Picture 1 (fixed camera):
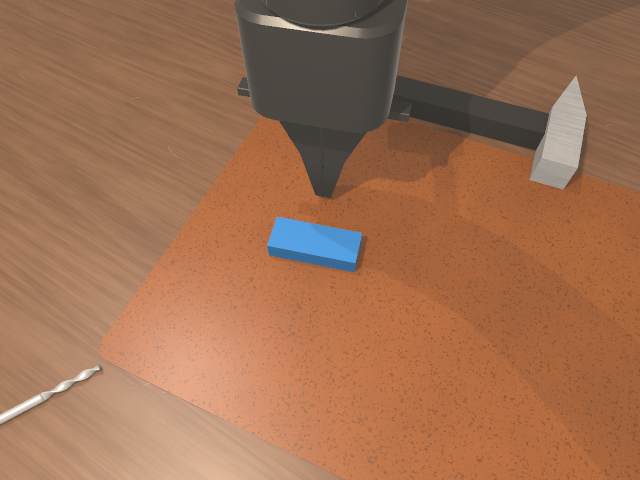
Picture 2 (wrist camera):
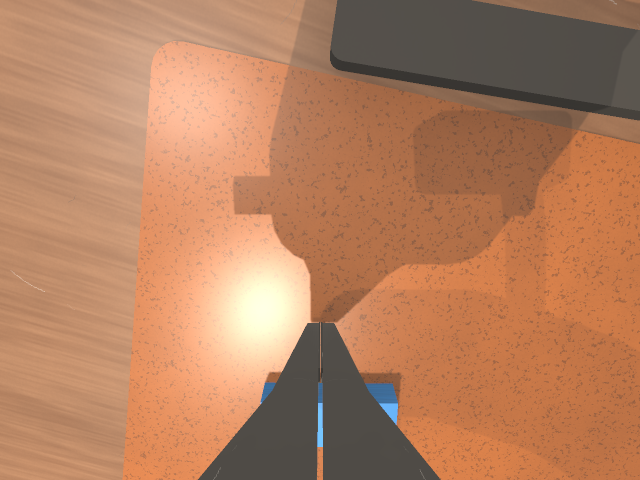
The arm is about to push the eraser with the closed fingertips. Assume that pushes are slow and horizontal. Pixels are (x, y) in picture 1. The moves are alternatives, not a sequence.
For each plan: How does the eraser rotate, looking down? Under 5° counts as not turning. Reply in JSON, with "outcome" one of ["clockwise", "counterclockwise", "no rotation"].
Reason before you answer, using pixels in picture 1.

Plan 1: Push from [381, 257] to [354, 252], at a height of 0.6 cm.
Center of mass: [315, 244]
The line of the push goes through the center of mass.
That leaves almost no lever to turn it.
Answer: {"outcome": "no rotation"}

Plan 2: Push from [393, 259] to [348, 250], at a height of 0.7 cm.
Center of mass: [315, 244]
The line of the push goes through the center of mass.
That leaves almost no lever to turn it.
Answer: {"outcome": "no rotation"}

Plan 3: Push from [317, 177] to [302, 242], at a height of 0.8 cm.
Center of mass: [315, 244]
Looking along the push, its line passes 0.9 cm right of the center of mass.
Pushing on the right turns it counterclockwise.
Answer: {"outcome": "counterclockwise"}

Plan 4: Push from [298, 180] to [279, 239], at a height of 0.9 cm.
Center of mass: [315, 244]
Looking along the push, its line passes 2.4 cm right of the center of mass.
Pushing on the right turns it counterclockwise.
Answer: {"outcome": "counterclockwise"}

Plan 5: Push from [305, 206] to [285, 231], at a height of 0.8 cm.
Center of mass: [315, 244]
Looking along the push, its line passes 2.2 cm right of the center of mass.
Pushing on the right turns it counterclockwise.
Answer: {"outcome": "counterclockwise"}

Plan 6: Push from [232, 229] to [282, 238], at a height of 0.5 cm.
Center of mass: [315, 244]
The line of the push goes through the center of mass.
That leaves almost no lever to turn it.
Answer: {"outcome": "no rotation"}

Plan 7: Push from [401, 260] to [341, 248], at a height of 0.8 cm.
Center of mass: [315, 244]
The line of the push goes through the center of mass.
That leaves almost no lever to turn it.
Answer: {"outcome": "no rotation"}

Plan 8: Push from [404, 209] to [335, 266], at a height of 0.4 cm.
Center of mass: [315, 244]
Looking along the push, its line passes 2.1 cm left of the center of mass.
Pushing on the left turns it clockwise.
Answer: {"outcome": "clockwise"}
